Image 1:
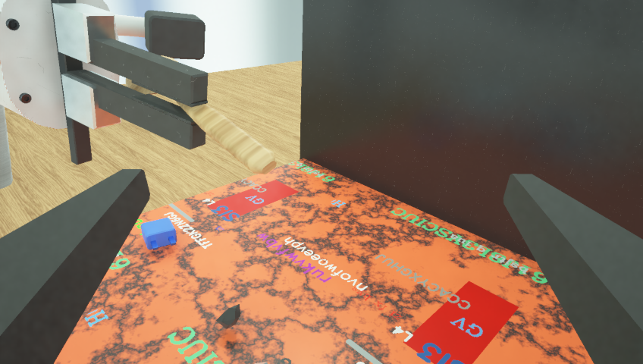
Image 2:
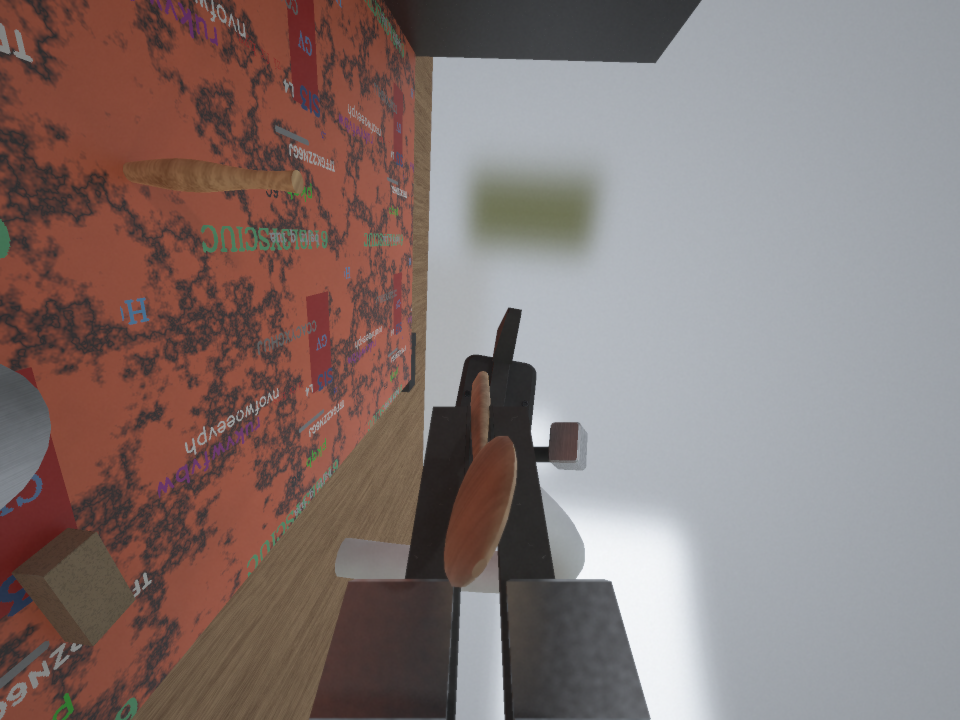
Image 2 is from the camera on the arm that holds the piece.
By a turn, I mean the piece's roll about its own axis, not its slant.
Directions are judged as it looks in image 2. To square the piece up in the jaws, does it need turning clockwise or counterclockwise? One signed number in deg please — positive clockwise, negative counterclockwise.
-31
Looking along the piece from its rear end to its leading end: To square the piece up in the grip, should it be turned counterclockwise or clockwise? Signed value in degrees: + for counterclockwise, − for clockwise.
31
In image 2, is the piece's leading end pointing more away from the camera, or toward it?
Away
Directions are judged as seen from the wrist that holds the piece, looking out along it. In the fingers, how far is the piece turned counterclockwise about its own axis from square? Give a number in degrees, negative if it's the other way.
-31
